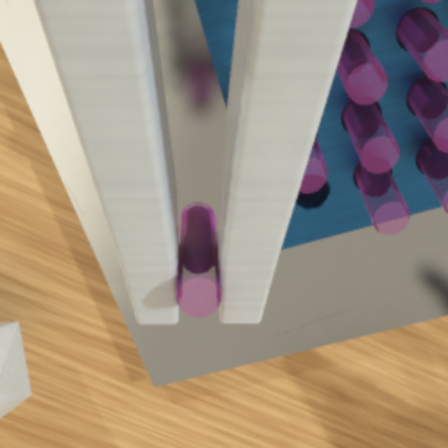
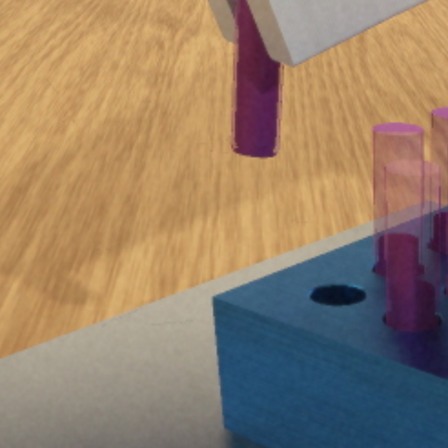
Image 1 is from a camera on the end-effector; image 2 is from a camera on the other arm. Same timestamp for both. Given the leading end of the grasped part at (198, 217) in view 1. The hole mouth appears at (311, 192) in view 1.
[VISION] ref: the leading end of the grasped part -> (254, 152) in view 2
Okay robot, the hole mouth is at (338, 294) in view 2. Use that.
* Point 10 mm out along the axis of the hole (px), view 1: (316, 209)
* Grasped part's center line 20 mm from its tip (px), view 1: (198, 249)
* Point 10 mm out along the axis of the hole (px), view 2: (336, 237)
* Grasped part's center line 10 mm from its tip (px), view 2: (257, 94)
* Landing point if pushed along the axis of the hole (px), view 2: (260, 242)
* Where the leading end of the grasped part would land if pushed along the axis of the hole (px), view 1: (198, 188)
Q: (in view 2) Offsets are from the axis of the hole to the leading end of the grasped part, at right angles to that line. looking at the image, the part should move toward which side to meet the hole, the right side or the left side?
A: the right side
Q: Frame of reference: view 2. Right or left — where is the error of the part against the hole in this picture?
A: Left
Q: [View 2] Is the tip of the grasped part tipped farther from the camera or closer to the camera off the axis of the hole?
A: Closer
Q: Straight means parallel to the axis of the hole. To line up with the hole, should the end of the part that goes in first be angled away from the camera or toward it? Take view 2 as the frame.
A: away
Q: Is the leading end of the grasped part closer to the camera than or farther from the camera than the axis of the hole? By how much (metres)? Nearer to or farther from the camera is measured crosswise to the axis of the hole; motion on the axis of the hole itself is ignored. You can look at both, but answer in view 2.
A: 0.026 m farther
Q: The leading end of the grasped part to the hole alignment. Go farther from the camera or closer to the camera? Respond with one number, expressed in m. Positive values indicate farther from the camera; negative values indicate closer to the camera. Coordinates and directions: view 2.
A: -0.026
